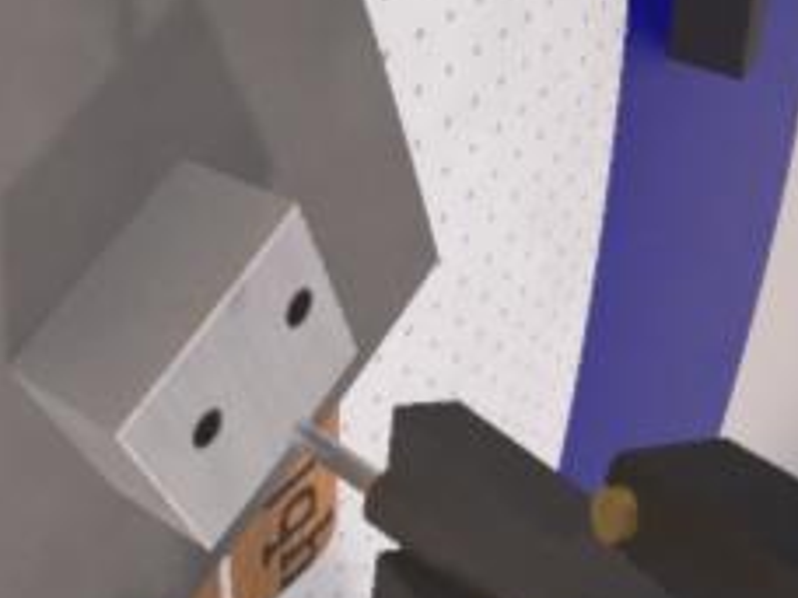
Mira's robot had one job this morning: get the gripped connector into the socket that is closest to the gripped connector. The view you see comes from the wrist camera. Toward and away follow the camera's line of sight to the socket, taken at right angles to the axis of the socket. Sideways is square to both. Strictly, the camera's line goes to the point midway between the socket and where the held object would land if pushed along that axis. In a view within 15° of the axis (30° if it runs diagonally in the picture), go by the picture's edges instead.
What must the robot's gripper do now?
Swing the gripped connector's back end 5° toward the top of the picture and 8° away from the viewer, pivoting on its tip. Shift the gripped connector 5.9 mm toward the bottom of the picture and 0.9 mm toward the viewer. Then slide it straight in.
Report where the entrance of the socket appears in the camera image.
(207, 428)
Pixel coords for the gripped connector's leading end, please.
(294, 428)
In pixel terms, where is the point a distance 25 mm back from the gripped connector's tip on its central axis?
(426, 520)
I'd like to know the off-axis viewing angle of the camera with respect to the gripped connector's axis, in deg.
55°
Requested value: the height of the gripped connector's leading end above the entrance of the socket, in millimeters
11.7 mm
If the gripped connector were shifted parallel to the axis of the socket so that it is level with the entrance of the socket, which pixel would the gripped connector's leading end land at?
(230, 394)
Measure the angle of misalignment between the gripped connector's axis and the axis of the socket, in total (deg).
10°
